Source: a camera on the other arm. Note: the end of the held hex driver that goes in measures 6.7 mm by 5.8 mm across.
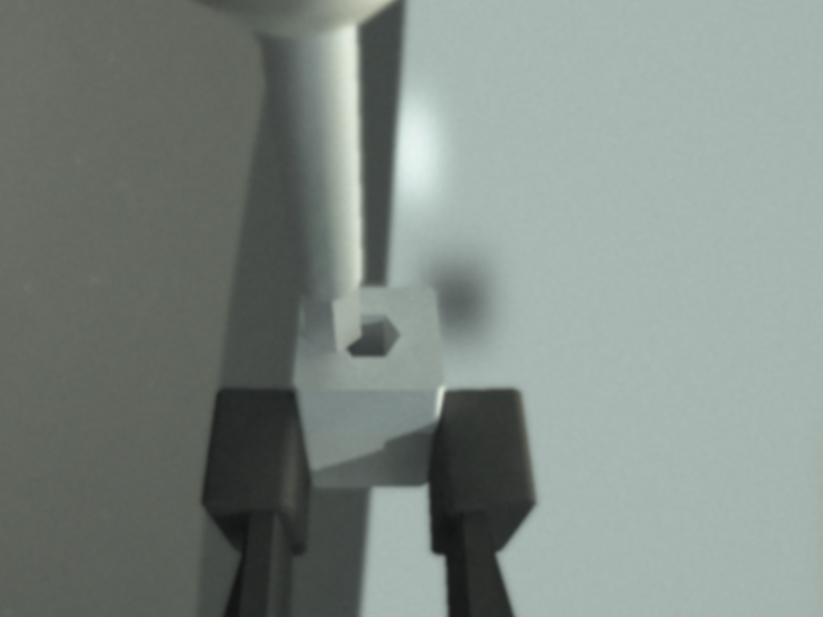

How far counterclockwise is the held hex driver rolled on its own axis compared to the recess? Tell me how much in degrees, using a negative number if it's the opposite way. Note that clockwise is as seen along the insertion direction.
-19
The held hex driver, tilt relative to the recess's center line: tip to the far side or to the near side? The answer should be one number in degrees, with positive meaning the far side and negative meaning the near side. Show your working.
Tip at (332, 330)
30 mm back along its center line: (312, 107)
If it were straight, that would be at (318, 84)
The difference has a component of 20.8 px to the near side
At about 6.2 px/mm, that's 20.8 / 6.2 = 3.4 mm
Its rear end leans asin(3.4 / 30) = 7° that way, so its tip points to the far side
=> 7
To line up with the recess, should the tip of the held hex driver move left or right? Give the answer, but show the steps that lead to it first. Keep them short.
Tip at (332, 330), recess at (368, 334)
Gap along the axis ≈ 0.5 mm
Pushed straight in, it lands at (332, 332)
Its miss has a component of 36.0 px left
Scale that way ≈ 9.04 px/mm
Offset = 36.0 / 9.04 = 4.0 mm
=> right
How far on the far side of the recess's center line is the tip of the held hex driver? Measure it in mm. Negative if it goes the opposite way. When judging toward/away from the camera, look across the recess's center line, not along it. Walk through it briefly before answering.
Tip at (332, 330), recess at (368, 334)
Gap along the axis ≈ 0.5 mm
Pushed straight in, it lands at (332, 332)
Its miss has a component of 3.2 px to the far side
Scale that way ≈ 6.96 px/mm
Offset = 3.2 / 6.96 = 0.5 mm
=> 0.5
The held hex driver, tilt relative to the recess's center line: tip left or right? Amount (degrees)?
1° right
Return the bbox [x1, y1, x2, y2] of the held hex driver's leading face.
[305, 307, 360, 354]
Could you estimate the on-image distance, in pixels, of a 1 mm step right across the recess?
9.1
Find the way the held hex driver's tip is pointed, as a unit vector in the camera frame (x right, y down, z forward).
[0.01, 0.67, 0.74]
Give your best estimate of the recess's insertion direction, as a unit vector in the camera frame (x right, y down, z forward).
[0.00, 0.75, 0.66]
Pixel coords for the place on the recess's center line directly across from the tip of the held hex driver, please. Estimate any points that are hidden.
(368, 332)
